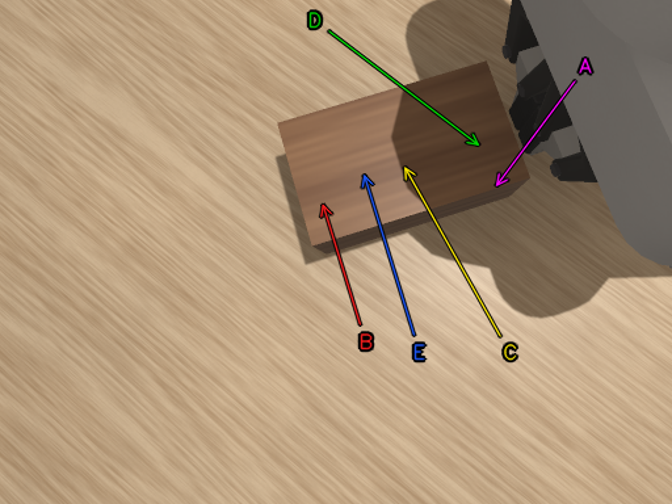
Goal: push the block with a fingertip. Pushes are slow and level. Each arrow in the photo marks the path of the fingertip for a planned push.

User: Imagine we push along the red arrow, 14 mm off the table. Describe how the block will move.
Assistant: It slides, and turns clockwise by about 40° (seen from above).
